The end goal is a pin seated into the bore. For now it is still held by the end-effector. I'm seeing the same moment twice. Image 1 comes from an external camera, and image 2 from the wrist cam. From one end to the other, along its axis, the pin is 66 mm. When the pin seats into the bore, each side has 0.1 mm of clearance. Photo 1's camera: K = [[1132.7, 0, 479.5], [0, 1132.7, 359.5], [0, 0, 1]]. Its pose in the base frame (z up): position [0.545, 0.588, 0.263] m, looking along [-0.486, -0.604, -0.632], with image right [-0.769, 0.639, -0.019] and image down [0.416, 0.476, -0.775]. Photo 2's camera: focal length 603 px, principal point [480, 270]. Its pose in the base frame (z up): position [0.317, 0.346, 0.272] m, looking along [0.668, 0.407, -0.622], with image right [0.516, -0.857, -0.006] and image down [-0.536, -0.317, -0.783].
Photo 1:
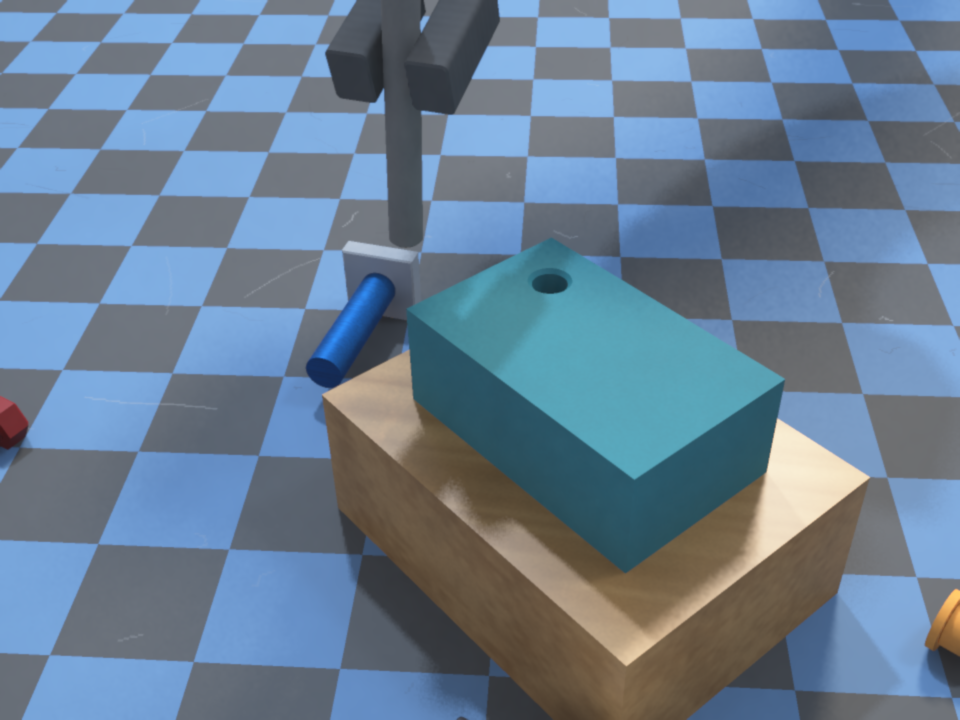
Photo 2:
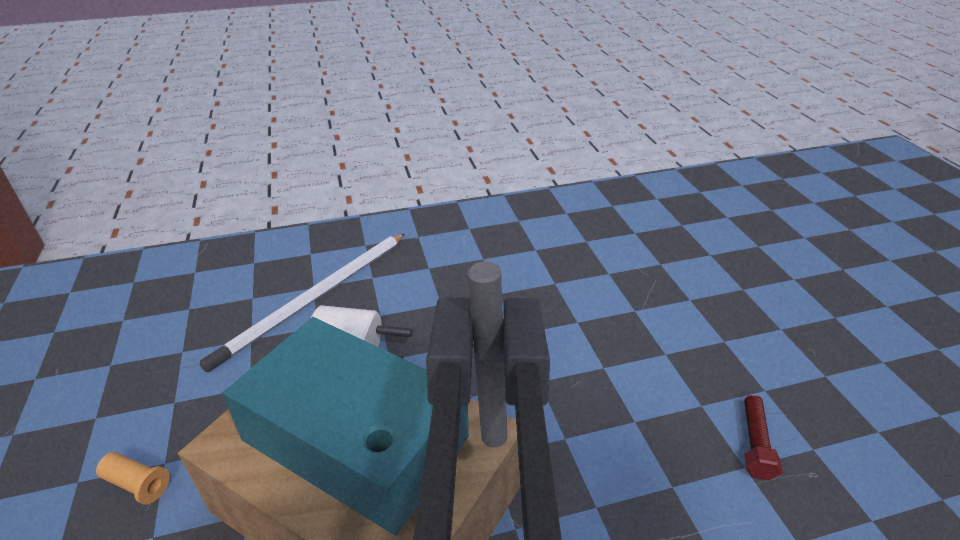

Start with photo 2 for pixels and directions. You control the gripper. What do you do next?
Tilt the pin's tail end 2.6° to the right, pivoting on its tip. Shift the pin 36 mm to the left and 6 mm further from the camera. Then push it straight in.
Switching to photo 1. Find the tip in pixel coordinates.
[406, 239]
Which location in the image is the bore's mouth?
[549, 280]
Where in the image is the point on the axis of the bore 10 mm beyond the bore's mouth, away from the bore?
[550, 244]
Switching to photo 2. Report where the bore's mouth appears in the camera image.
[378, 438]
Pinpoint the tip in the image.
[494, 437]
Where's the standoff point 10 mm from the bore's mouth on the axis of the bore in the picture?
[375, 418]
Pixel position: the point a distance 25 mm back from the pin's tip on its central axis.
[491, 383]
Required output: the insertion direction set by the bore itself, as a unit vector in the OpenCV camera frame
[0.01, 0.78, 0.62]
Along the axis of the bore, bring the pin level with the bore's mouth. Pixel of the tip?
[494, 443]
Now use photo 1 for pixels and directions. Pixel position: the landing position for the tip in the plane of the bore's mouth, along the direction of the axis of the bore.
[406, 250]
